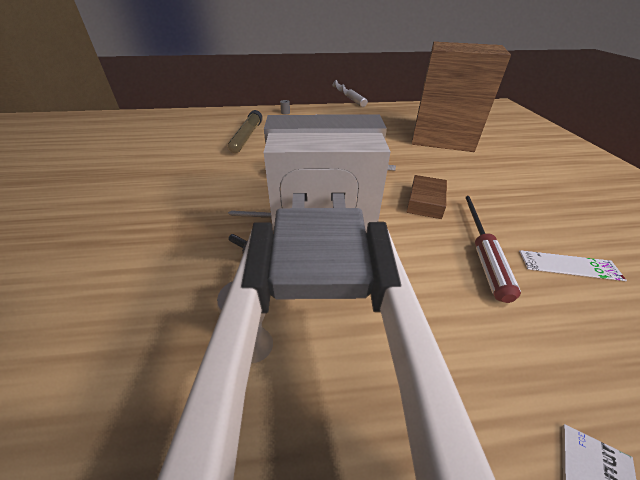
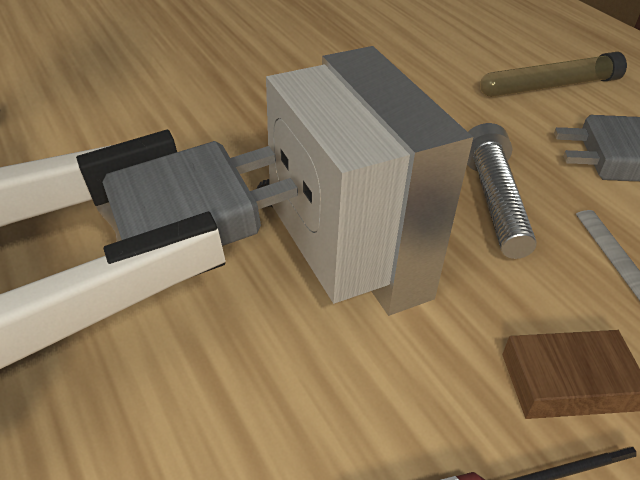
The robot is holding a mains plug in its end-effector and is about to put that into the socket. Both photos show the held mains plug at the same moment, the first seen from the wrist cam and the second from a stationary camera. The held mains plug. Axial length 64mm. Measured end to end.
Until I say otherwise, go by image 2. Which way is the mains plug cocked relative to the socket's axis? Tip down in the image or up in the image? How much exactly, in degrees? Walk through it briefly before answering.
Tip at (283, 169)
50 mm back along its center line: (156, 211)
If it were straight, that would be at (153, 203)
The difference has a component of 8.6 px down in the image
At about 2.81 px/mm, that's 8.6 / 2.81 = 3.1 mm
Its tail end leans asin(3.1 / 50) = 4° that way, so its tip points up in the image
=> up, 4°

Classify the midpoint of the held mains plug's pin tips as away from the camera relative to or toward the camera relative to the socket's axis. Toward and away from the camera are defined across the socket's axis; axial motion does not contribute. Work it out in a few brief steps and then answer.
Image 2: tip at (283, 169), socket at (295, 175)
Image 1: tip at (318, 195), socket at (319, 197)
Let g be the gap along the axis, d the offset away from image 2's camera, and s the offset downward in image 2
s ≈ -3.3 mm
In image 2 it looks 3.8 mm out along the axis: 0.95 g + 0.32 d = 3.8
In image 1 it looks -0.3 mm across the axis (right is positive): -0.8 d + 0.61 s = -0.3
Solving: g = 4.7 mm, d = -2.1 mm
=> toward

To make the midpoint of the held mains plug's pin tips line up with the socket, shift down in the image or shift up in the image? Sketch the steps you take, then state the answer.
Tip at (283, 169), socket at (295, 175)
Gap along the axis ≈ 4.8 mm
Pushed straight in, it lands at (295, 166)
Its miss has a component of 8.5 px up in the image
Scale that way ≈ 2.61 px/mm
Offset = 8.5 / 2.61 = 3.3 mm
=> down

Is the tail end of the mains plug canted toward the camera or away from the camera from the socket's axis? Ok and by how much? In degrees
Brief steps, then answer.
If it were straight, the mains plug would be seen about 73° from end-on
It's seen about 76° from end-on
Its tail end leans 76 - 73 = 3° away from the camera, so its tip points toward the camera
=> away, 3°

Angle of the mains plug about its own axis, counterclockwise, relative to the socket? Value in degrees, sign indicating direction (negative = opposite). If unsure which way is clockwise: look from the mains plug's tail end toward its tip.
0

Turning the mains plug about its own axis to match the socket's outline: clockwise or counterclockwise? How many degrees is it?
0°
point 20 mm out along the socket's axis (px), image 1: (320, 217)
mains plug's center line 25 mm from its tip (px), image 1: (319, 226)
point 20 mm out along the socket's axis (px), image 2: (247, 188)
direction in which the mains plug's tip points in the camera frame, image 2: [0.91, -0.33, 0.26]
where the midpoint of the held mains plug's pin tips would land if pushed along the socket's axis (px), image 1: (318, 191)

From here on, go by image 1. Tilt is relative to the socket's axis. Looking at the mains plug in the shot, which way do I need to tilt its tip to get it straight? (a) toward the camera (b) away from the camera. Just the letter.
b

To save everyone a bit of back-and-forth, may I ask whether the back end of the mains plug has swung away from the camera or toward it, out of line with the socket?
Away
